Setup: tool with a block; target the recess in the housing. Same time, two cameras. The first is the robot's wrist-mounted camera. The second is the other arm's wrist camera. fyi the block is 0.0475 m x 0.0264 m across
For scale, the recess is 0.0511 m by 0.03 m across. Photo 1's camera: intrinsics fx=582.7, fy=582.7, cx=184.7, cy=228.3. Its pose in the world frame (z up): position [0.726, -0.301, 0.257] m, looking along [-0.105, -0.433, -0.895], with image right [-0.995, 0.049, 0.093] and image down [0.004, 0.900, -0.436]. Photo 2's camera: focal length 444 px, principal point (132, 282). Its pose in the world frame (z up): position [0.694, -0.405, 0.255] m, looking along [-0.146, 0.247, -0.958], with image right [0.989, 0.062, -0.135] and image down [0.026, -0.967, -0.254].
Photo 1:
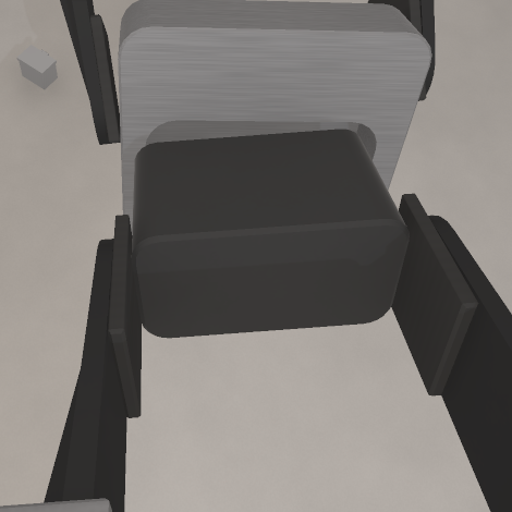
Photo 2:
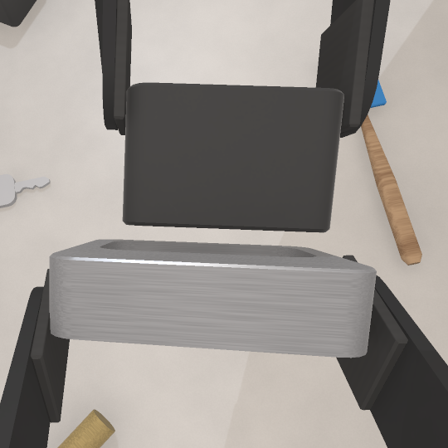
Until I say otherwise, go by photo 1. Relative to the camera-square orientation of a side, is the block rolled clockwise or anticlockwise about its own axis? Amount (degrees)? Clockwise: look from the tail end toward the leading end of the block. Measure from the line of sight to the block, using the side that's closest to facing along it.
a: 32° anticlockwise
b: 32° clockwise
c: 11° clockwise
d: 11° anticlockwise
c
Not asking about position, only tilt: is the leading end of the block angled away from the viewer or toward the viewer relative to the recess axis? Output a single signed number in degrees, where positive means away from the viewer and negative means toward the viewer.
0
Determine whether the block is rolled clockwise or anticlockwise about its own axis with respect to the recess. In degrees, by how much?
6° anticlockwise
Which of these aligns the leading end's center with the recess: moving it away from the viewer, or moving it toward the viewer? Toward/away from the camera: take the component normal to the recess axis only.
away
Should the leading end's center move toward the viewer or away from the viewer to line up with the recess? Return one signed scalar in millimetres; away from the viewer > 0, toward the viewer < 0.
3.1
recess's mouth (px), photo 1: (257, 179)
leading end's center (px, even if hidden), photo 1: (247, 185)
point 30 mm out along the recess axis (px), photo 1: (280, 272)
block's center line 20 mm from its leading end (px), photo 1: (260, 247)
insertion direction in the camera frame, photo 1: [-0.05, -0.65, 0.76]
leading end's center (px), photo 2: (218, 226)
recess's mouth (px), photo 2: (203, 248)
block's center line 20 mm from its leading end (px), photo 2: (224, 143)
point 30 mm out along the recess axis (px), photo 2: (210, 126)
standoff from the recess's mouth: 5.6 mm
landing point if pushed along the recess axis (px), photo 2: (217, 249)
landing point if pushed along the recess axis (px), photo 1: (244, 171)
